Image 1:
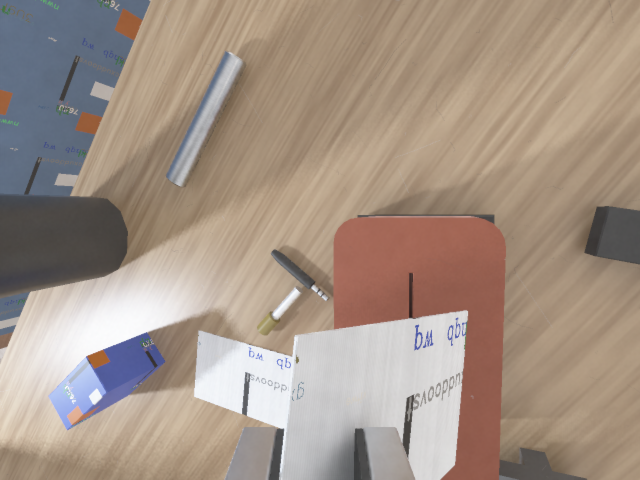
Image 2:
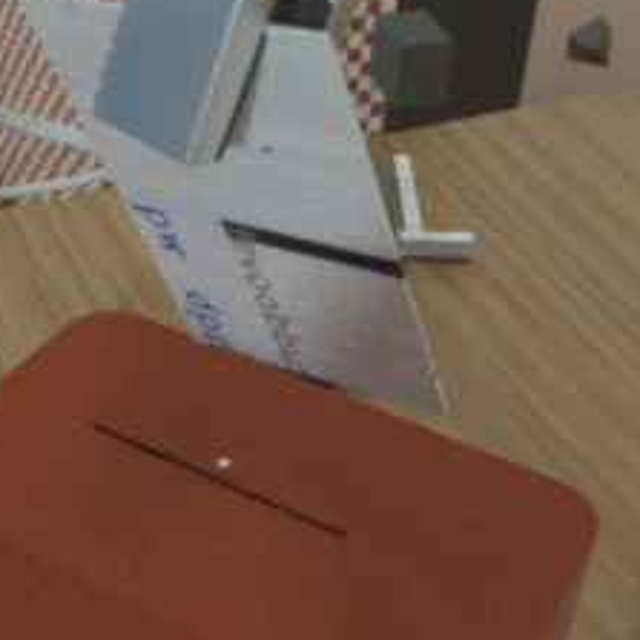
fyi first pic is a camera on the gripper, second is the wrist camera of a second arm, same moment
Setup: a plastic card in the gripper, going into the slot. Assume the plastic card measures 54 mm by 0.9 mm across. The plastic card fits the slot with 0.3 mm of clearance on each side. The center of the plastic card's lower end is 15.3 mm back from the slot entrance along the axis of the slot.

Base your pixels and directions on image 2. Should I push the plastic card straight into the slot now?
Not yet. Tilt the plastic card's tail end 18° right and 15° away from the camera, pivoting on its tip. Turn it 2° counterclockwise, as seen from its tail end. Move the plastic card 18 mm left and 13 mm toward the camera. Then slide it straight in.
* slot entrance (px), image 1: [410, 338]
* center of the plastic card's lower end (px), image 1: [460, 386]
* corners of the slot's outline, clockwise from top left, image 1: [409, 275], [412, 275], [411, 399], [407, 398]
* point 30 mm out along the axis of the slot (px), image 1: [400, 369]
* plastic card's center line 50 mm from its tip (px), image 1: [387, 429]
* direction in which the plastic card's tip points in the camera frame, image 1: [0.67, 0.11, 0.74]
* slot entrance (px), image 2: [212, 476]
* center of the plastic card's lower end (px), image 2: [315, 375]
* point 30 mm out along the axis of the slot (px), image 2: [217, 347]
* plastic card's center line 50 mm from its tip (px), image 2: [236, 189]
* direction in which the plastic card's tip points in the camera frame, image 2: [0.32, 0.58, 0.75]
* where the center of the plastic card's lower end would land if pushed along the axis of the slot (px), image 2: [309, 438]
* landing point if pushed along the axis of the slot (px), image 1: [459, 368]
